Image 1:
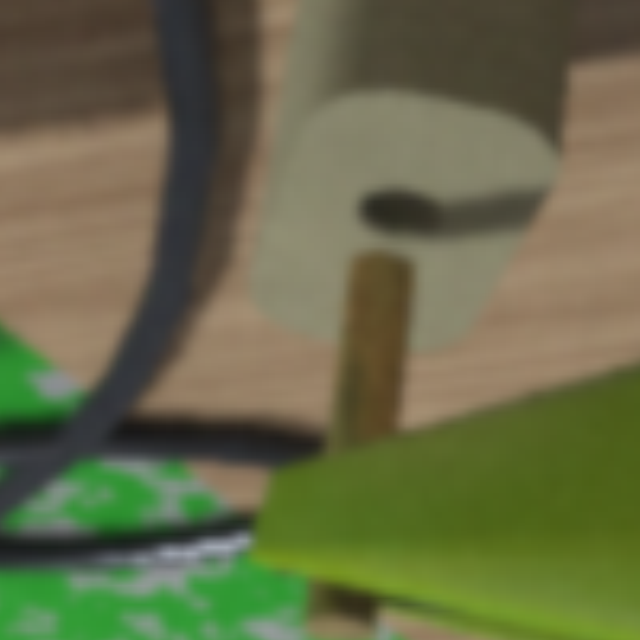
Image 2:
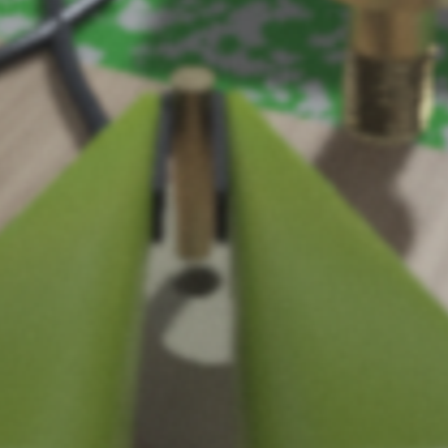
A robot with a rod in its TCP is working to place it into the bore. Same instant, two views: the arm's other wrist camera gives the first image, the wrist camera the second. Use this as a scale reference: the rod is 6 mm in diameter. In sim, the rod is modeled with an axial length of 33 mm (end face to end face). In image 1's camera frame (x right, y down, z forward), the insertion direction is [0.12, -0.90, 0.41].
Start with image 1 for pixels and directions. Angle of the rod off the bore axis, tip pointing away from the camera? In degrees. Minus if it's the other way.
0.6
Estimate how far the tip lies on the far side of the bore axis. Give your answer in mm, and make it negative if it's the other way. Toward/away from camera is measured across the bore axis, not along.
2.8
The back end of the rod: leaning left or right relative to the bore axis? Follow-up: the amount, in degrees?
Right, 1.2°
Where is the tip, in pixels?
(382, 268)
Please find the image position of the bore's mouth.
(404, 215)
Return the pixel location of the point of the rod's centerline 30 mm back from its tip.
(344, 593)
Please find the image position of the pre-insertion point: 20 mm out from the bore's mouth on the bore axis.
(375, 425)
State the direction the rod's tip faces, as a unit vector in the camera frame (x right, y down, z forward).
[0.10, -0.90, 0.42]
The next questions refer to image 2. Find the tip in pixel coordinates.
(193, 250)
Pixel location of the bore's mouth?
(197, 280)
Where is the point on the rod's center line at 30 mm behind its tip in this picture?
(192, 97)
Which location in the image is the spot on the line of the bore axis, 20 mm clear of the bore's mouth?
(198, 182)
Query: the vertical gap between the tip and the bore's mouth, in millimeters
3.9 mm
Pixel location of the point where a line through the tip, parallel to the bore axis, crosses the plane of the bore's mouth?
(193, 268)
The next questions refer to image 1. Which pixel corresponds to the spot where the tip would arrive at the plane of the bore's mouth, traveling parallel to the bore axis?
(388, 229)
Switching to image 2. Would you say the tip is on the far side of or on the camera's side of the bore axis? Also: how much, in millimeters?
Far side, 3.0 mm
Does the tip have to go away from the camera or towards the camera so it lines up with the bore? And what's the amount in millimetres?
Towards, 3.0 mm
